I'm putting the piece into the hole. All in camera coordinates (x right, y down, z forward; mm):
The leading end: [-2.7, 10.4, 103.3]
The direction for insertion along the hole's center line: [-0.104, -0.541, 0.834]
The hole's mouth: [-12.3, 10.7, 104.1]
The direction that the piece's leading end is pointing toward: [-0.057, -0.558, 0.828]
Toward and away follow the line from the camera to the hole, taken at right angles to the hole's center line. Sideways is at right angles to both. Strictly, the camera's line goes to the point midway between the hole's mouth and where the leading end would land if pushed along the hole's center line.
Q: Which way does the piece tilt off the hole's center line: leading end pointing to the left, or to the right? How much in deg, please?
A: right, 3°
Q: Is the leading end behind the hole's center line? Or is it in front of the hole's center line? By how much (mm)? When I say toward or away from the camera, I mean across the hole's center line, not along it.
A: in front, 0.5 mm
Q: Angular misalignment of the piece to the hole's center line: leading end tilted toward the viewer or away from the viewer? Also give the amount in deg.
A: toward, 1°
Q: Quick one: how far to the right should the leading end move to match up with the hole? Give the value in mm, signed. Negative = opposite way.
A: -9.5
